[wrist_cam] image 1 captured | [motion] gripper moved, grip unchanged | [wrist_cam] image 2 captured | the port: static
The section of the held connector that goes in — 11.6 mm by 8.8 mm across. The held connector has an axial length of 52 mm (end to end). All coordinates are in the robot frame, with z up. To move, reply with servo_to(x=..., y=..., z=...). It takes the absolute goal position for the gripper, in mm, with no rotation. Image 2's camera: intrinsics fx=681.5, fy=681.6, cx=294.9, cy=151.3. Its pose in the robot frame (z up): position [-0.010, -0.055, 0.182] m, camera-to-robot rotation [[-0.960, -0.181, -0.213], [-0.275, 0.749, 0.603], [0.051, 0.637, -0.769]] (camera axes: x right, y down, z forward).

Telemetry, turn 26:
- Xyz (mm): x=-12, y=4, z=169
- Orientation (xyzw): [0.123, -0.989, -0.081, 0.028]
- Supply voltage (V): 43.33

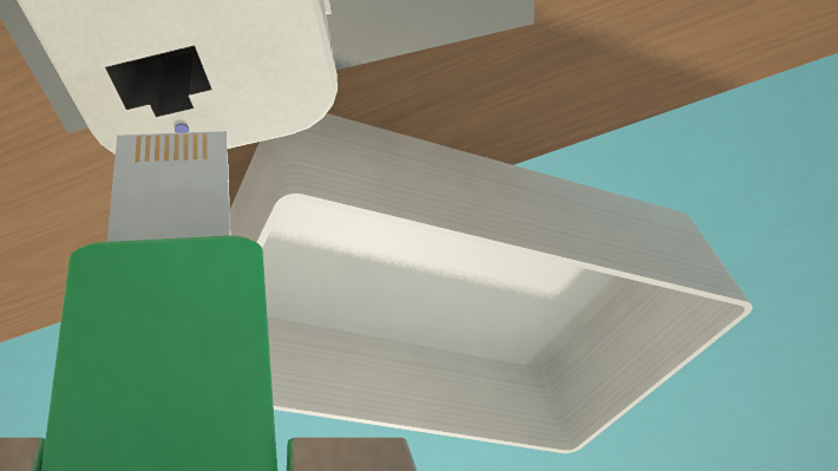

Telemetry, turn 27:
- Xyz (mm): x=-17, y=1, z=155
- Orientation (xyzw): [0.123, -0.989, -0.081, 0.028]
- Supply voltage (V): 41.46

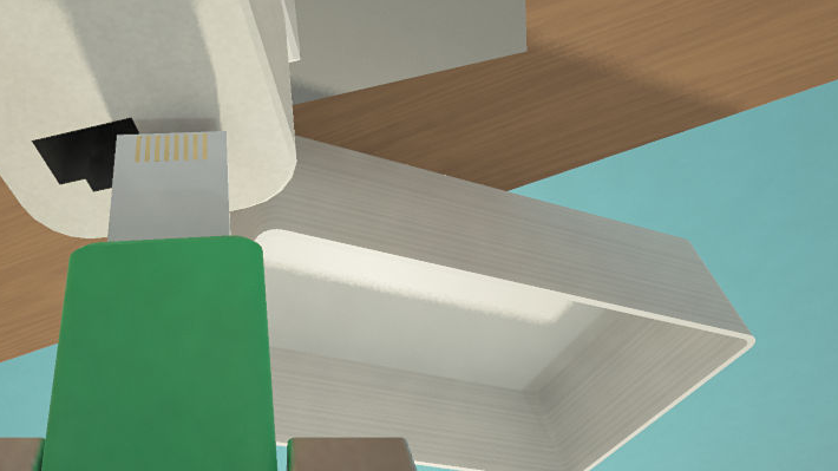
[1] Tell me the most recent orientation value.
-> [0.123, -0.989, -0.081, 0.028]
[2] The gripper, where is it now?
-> x=-17, y=1, z=155
